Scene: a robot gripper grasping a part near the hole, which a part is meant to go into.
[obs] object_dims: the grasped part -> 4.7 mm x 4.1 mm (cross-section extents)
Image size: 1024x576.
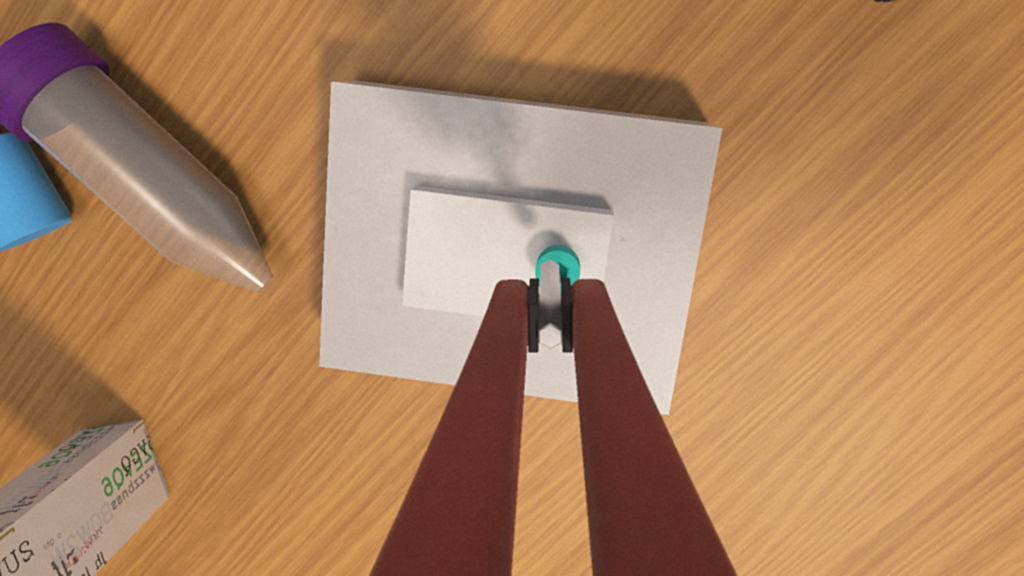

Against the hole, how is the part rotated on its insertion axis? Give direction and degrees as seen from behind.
Anticlockwise 8°

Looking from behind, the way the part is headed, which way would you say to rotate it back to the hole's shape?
Clockwise.

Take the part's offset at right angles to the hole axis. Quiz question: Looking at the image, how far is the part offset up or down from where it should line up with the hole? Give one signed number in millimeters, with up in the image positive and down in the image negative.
+3 mm

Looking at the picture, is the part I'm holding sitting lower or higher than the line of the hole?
higher

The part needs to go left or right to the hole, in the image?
Right

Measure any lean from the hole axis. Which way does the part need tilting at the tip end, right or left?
Right

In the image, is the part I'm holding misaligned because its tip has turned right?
No
